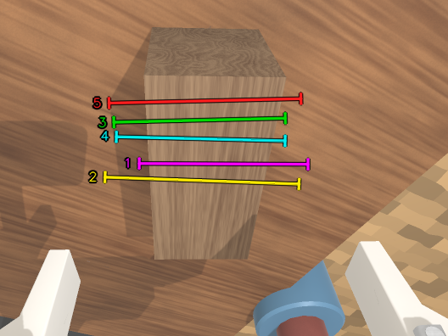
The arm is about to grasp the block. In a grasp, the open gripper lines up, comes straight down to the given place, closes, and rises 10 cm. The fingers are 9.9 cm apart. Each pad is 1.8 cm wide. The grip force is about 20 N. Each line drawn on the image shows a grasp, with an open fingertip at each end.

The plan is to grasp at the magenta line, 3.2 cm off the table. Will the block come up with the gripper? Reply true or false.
true
